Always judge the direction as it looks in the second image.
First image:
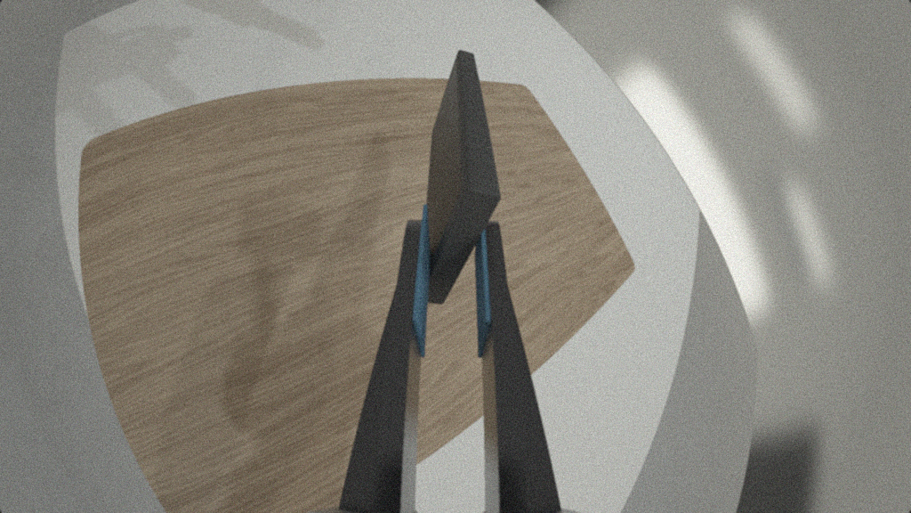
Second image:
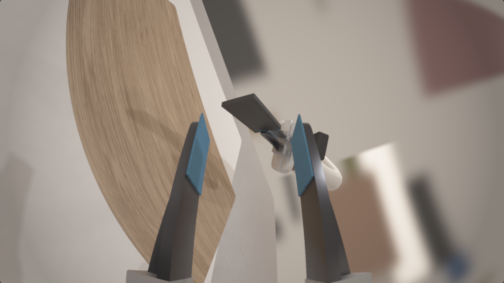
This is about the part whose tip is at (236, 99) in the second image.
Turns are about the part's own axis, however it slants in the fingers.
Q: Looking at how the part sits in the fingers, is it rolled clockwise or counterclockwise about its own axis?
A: Counterclockwise
